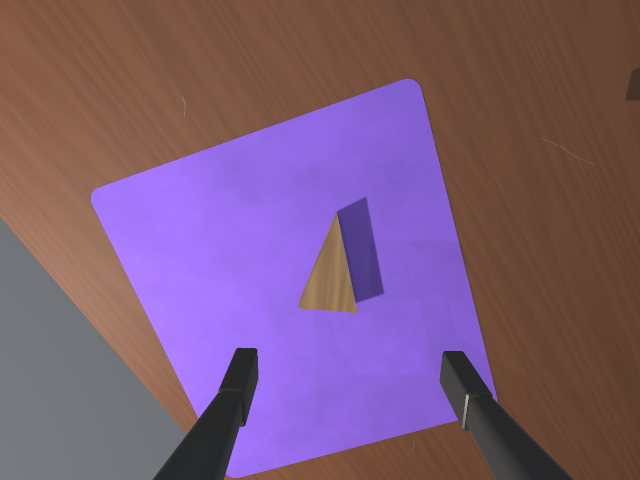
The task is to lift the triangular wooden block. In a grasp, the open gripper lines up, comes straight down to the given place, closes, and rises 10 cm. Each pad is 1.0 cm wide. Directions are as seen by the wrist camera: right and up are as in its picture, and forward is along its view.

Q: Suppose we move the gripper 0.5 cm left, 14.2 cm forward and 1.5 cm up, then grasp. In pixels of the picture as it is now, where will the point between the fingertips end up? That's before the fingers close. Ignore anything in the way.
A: [326, 279]

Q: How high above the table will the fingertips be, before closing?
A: 0.5 cm

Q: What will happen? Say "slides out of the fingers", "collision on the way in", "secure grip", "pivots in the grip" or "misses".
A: secure grip

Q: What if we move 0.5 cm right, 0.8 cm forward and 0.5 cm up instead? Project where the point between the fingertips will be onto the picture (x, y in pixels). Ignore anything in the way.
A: [362, 345]

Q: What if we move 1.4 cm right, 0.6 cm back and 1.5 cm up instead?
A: [392, 326]
